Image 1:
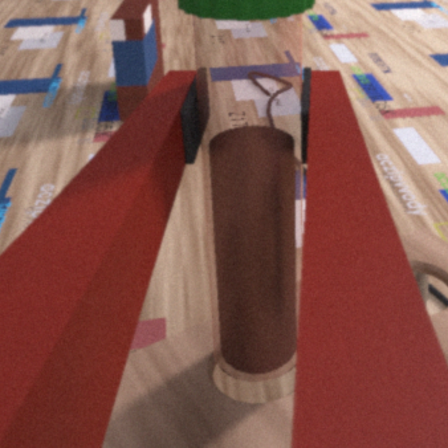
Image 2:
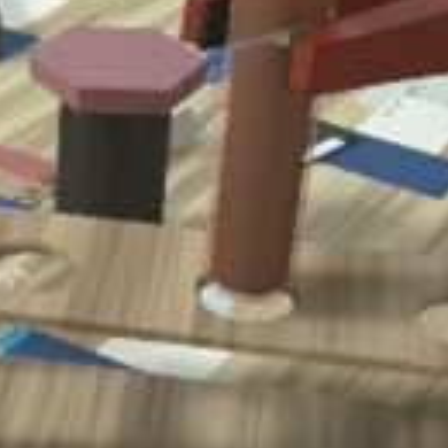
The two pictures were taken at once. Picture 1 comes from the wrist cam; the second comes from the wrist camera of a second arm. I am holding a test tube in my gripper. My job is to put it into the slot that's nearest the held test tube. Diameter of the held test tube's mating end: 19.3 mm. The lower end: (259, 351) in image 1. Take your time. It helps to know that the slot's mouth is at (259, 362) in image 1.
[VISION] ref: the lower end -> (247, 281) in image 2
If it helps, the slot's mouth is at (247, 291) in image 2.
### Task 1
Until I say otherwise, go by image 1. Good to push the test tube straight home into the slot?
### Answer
Yes. It's lined up and straight, so push it straight in.
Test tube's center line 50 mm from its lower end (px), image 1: (252, 142)
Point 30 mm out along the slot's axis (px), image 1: (255, 245)
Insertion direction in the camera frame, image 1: [-0.01, 0.93, 0.36]
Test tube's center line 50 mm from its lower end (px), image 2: (275, 59)
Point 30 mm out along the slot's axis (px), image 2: (263, 164)
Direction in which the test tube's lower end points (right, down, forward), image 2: [-0.05, 0.84, 0.53]
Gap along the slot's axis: 2.8 mm
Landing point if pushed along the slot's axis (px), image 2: (246, 292)
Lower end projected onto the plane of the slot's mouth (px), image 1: (259, 361)
